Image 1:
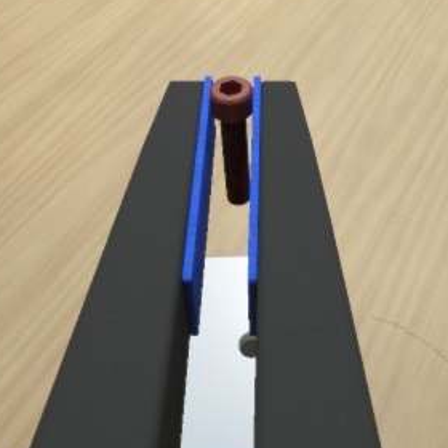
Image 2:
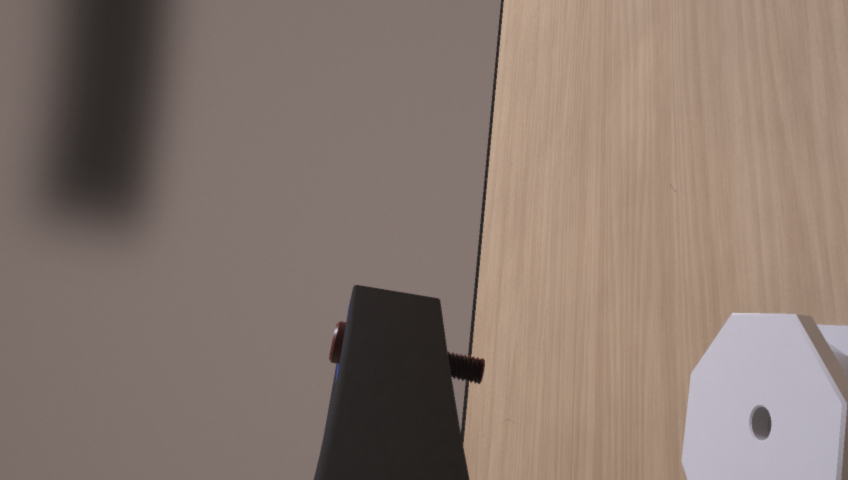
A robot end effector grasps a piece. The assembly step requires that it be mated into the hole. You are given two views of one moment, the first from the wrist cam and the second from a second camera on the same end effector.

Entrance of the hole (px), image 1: (251, 344)
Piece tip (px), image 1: (238, 196)
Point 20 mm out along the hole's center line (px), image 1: (246, 289)
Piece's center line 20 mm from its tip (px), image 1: (231, 101)
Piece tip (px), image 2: (481, 371)
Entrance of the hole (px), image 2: (759, 423)
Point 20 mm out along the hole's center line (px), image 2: (635, 404)
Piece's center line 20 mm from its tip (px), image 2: (350, 344)
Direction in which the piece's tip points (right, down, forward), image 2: [0.98, 0.21, 0.05]
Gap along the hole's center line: 43.5 mm
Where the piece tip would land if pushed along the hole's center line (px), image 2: (755, 412)
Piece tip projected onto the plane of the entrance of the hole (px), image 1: (251, 334)

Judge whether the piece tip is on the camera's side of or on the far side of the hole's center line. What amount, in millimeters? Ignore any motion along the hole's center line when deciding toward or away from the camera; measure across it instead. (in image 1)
Far side, 2.0 mm

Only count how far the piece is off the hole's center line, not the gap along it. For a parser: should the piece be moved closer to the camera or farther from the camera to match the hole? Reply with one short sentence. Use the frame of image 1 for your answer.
It should be moved closer to the camera.

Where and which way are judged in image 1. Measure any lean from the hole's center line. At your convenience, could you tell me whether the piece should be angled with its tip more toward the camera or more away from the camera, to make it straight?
Away

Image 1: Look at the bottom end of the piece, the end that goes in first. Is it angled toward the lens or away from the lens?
toward
